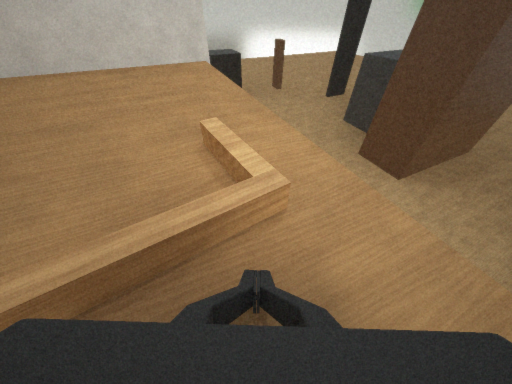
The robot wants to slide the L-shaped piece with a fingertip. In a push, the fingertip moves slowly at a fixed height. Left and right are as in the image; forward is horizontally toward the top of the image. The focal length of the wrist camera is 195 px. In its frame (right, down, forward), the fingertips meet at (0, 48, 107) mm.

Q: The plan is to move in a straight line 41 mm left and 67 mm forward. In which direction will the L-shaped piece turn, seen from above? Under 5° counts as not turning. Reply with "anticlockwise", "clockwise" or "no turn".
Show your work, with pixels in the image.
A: The push goes from (256, 279) to (204, 193).
In the image, it goes mostly up.
The center of mass is at (204, 194). Projected to the push's height, it's at (205, 198).
The push's line passes through the center of mass.
Pushing up, through the center of mass, slides it with almost no turn.
Answer: no turn

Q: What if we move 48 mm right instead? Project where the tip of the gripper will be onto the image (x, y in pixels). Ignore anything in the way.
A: (344, 279)
